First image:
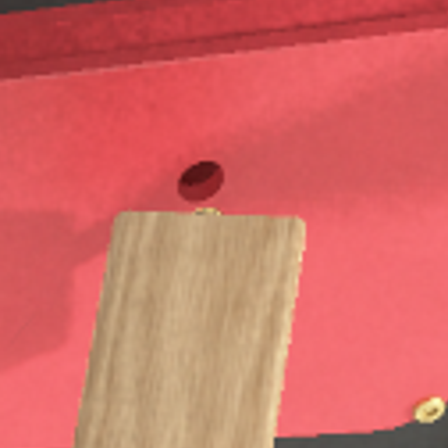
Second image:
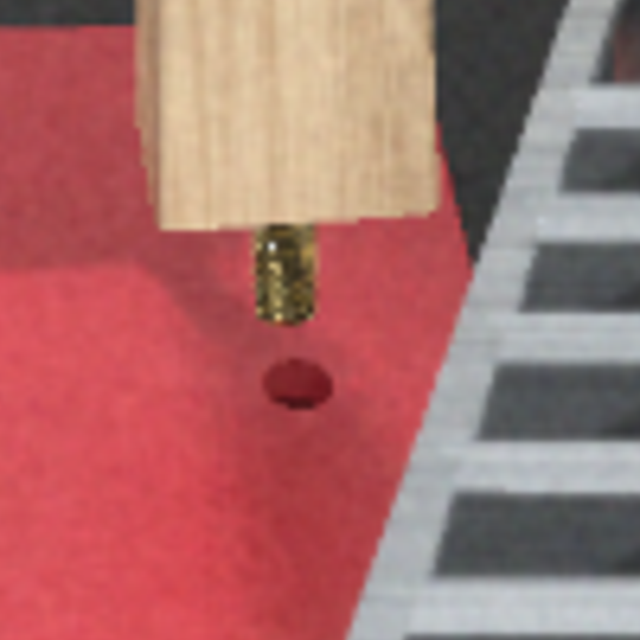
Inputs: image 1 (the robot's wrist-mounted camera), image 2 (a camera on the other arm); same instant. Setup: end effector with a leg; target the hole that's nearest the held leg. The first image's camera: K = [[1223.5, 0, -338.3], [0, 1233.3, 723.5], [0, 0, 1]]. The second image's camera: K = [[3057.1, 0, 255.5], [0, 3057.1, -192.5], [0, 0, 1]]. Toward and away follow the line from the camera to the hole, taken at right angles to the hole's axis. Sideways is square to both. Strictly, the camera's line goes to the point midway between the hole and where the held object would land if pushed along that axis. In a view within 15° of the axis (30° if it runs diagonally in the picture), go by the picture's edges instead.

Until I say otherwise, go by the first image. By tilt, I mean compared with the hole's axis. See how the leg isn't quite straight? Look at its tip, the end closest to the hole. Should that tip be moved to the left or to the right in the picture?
Left
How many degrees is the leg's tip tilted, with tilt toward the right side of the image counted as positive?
13.4°
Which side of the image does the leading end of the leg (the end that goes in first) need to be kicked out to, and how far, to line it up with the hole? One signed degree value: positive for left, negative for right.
13.4°
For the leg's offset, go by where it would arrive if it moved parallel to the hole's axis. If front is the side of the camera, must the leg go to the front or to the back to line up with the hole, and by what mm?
To the front, 1.3 mm.
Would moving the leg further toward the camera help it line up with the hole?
Yes
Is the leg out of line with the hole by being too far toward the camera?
No
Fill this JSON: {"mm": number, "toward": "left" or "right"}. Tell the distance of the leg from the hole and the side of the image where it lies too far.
{"mm": 0.9, "toward": "left"}
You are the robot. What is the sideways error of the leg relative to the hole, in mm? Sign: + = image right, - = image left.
-0.9 mm
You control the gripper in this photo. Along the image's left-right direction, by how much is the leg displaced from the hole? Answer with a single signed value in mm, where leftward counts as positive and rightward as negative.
+0.9 mm
